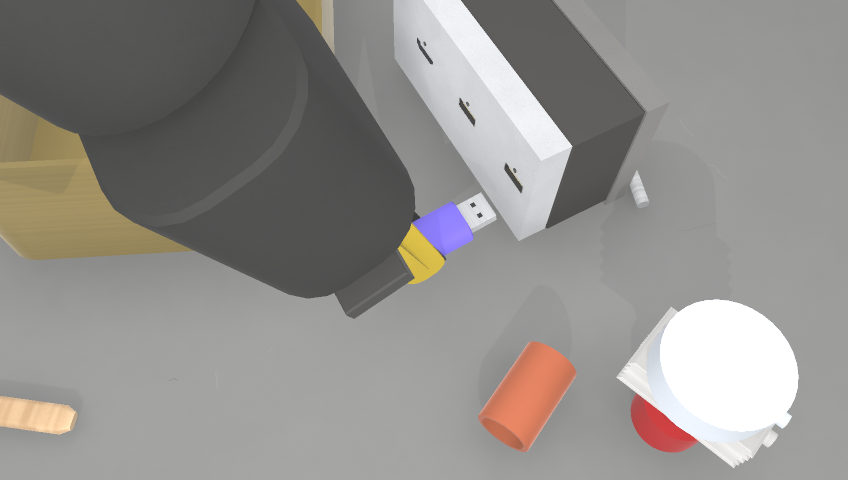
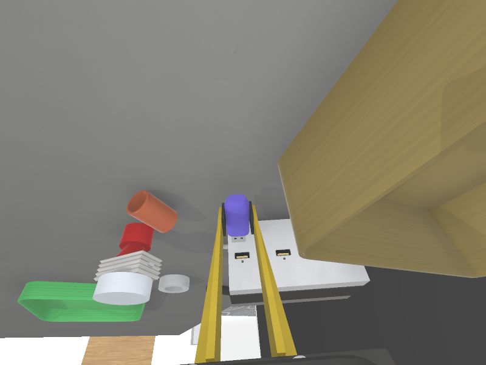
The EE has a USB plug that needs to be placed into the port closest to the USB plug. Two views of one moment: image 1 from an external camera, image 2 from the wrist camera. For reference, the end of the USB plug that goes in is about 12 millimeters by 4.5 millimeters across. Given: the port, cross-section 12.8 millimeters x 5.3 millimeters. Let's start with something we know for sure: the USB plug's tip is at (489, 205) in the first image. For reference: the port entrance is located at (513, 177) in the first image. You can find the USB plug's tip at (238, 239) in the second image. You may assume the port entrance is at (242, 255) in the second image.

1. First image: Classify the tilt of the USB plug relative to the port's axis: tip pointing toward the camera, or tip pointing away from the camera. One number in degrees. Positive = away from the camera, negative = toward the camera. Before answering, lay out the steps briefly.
If it were straight, the USB plug would be seen about 71° from end-on
It's seen about 78° from end-on
Its tail end leans 78 - 71 = 7° away from the camera, so its tip points toward the camera
Final answer: -7

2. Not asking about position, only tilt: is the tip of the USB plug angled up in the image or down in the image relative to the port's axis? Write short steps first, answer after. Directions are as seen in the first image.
Tip at (489, 205)
20 mm back along its center line: (445, 229)
If it were straight, that would be at (445, 226)
The difference has a component of 2.9 px down in the image
At about 2.54 px/mm, that's 2.9 / 2.54 = 1.1 mm
Its tail end leans asin(1.1 / 20) = 3° that way, so its tip points up in the image
Final answer: up

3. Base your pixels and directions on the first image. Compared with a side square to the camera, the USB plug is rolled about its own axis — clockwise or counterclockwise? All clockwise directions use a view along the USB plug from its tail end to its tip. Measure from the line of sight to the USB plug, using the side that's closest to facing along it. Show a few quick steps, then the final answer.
Across its tip, its midline runs from (481, 194) to (496, 217)
Square to the camera, that would run from (481, 192) to (496, 219)
So it's rolled about 24° counterclockwise
Final answer: counterclockwise

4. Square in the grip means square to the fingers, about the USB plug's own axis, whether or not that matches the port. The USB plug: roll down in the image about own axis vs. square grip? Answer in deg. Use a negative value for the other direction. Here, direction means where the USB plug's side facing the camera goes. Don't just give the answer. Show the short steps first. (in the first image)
Across its tip, its midline runs from (481, 194) to (496, 217)
Square in the fingers, that would run from (481, 194) to (496, 217)
So it's rolled about 0°
Final answer: 0

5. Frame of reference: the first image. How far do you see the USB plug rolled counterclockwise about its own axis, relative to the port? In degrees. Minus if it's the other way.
0

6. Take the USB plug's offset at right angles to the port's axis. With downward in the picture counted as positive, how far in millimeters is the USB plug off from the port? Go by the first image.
+5.9 mm

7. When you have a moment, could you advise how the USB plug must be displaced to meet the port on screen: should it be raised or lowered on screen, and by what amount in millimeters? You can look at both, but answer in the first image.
Raised, 5.9 mm

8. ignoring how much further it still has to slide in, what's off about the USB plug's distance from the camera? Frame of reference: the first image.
it's too far
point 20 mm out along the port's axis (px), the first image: (469, 198)
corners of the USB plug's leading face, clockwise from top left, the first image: (481, 191), (496, 215), (496, 219), (481, 196)
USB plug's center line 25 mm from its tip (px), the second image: (237, 221)
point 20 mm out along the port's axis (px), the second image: (241, 245)
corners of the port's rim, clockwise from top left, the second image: (234, 253), (249, 252), (249, 257), (234, 258)
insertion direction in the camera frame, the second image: [0.02, 0.64, 0.77]
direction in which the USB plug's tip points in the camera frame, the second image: [0.02, 0.75, 0.66]
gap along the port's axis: 11.5 mm
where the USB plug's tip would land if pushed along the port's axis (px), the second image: (239, 245)
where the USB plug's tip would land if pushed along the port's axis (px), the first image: (513, 194)

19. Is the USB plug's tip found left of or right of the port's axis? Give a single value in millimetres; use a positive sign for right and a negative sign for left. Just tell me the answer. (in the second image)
-2.3
